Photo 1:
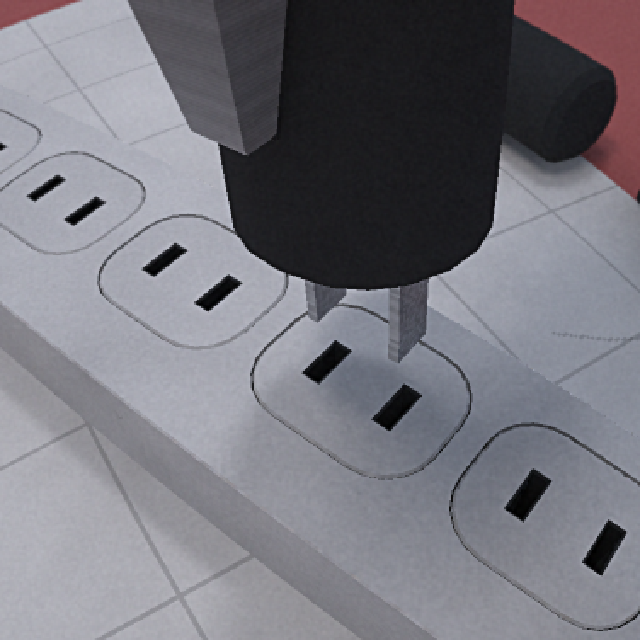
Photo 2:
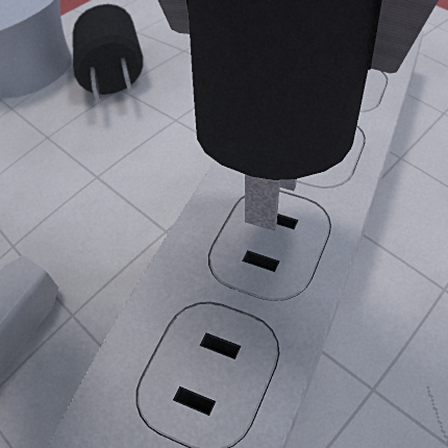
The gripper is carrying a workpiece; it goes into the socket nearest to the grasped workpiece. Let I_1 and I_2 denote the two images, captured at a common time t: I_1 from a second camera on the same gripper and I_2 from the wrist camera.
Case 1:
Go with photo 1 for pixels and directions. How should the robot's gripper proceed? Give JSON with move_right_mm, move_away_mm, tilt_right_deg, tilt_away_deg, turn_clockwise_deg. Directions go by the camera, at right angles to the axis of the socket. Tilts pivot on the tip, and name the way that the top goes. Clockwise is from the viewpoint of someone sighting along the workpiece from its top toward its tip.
{"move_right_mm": 0.0, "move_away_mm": 0.0, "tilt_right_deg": 5, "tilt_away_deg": -4, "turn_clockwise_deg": 1}
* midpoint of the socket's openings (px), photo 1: (361, 383)
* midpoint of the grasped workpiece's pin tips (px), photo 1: (366, 327)
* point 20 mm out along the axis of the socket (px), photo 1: (370, 288)
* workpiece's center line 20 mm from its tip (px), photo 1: (362, 202)
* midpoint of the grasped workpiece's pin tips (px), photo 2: (271, 204)
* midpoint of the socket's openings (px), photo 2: (271, 239)
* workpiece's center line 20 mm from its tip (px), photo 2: (276, 126)
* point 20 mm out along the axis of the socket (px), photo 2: (271, 181)
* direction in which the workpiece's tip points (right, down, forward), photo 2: [-0.05, 0.59, 0.81]
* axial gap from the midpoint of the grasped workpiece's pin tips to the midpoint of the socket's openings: 13 mm
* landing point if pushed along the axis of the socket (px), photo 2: (271, 239)
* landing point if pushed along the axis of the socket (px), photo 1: (361, 383)
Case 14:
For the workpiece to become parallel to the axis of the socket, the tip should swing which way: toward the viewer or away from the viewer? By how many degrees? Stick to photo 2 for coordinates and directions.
5.6° away
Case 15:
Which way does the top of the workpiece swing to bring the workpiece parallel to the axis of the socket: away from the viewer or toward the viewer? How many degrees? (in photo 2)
5.6° toward
